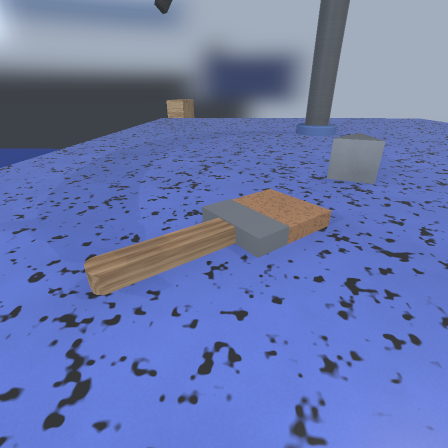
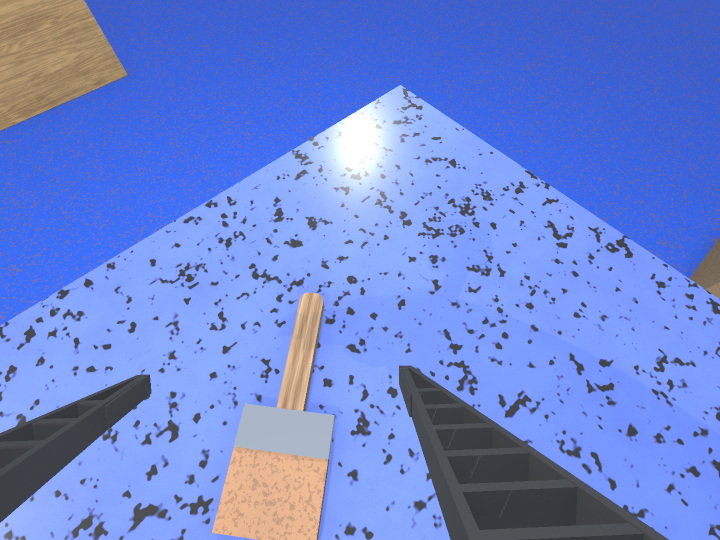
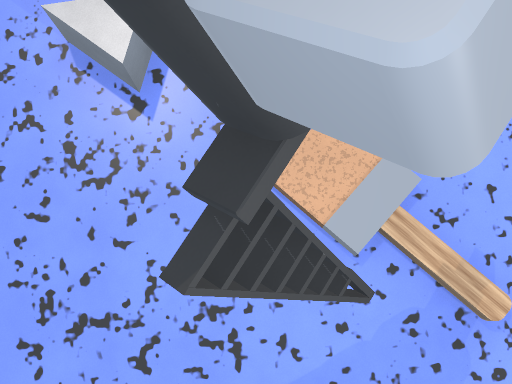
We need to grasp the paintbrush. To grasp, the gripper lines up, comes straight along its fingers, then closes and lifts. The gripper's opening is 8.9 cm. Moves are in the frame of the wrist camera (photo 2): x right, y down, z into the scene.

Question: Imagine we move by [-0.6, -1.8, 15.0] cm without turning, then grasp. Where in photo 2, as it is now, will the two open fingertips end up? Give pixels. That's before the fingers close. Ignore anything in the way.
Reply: [255, 299] and [370, 296]

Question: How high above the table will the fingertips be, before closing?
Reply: 1.0 cm

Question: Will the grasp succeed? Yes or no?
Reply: Yes

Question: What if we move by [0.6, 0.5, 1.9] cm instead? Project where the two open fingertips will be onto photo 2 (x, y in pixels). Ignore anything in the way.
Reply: [192, 381] and [409, 374]

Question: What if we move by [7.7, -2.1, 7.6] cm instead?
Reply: [364, 305] and [519, 300]

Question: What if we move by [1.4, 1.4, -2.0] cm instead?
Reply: [161, 450] and [452, 439]

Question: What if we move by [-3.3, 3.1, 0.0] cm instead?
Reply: [58, 471] and [307, 461]
